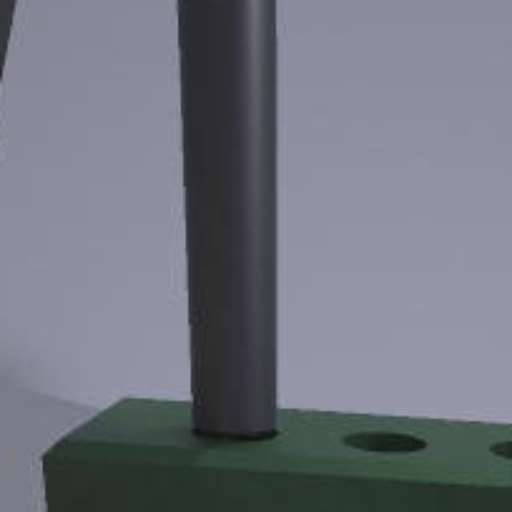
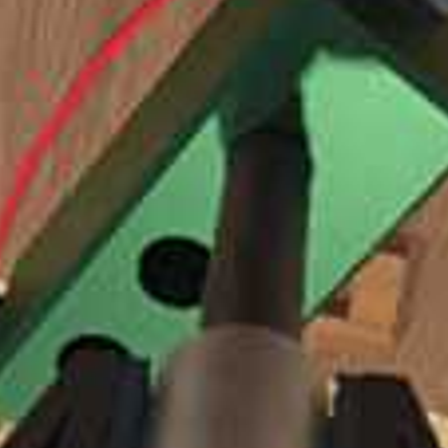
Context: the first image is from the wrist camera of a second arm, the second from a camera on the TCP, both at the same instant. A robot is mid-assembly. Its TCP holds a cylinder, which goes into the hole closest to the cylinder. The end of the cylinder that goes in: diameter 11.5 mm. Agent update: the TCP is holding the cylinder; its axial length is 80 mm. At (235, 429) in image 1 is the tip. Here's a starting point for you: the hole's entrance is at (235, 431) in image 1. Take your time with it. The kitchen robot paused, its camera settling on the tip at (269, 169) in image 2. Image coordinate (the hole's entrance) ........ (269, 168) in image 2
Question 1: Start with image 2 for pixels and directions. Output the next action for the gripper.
It's lined up and straight, so guide it straight in.
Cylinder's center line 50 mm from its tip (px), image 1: (227, 9)
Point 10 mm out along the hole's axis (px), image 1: (234, 358)
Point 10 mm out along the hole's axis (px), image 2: (265, 202)
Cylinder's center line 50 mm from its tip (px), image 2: (245, 373)
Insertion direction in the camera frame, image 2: [0.00, -0.60, 0.80]
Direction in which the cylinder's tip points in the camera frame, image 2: [0.00, -0.60, 0.80]
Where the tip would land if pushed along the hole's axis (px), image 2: (269, 168)
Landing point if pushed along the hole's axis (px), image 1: (235, 431)
